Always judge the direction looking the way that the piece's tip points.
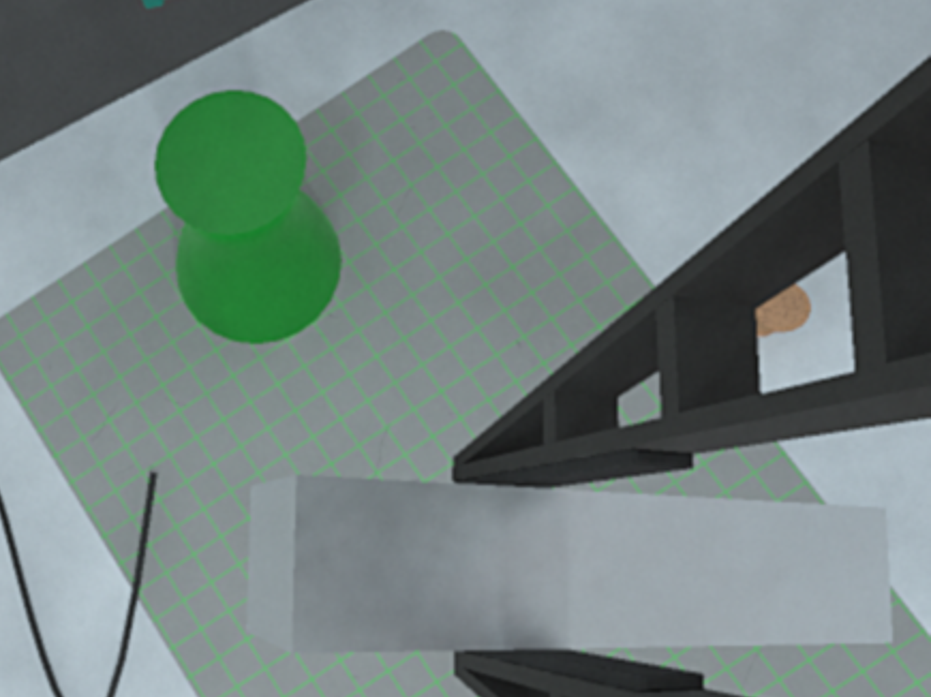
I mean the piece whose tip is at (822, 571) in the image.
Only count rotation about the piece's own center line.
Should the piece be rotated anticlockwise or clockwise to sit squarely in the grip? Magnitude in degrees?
2 deg anticlockwise
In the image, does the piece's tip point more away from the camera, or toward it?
away
